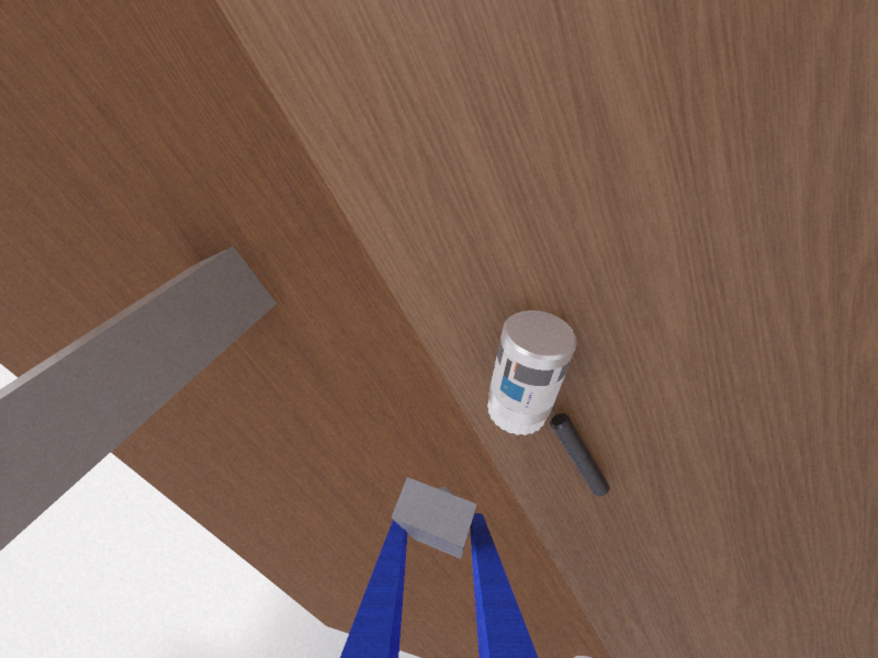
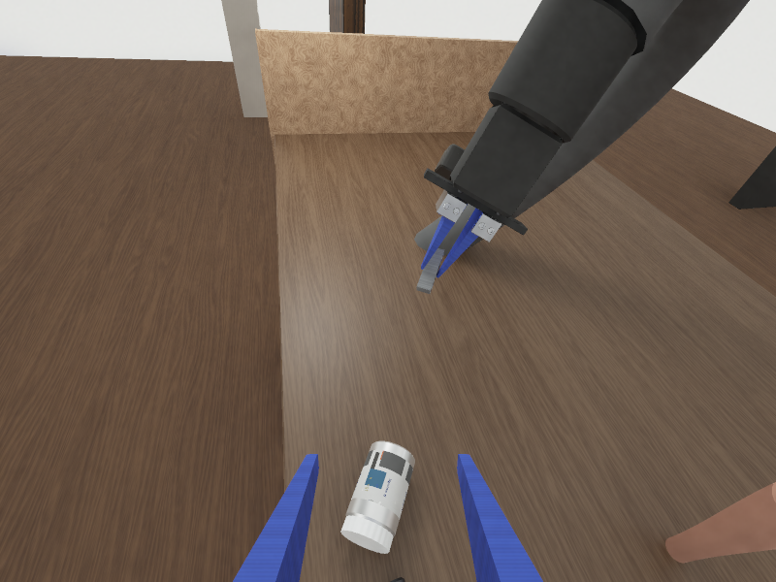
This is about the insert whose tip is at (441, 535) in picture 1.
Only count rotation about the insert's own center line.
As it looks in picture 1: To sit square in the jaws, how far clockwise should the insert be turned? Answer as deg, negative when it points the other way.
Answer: -20.5
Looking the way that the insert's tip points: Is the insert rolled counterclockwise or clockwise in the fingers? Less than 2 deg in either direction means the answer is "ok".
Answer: Clockwise
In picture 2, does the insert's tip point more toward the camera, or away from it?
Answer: Toward
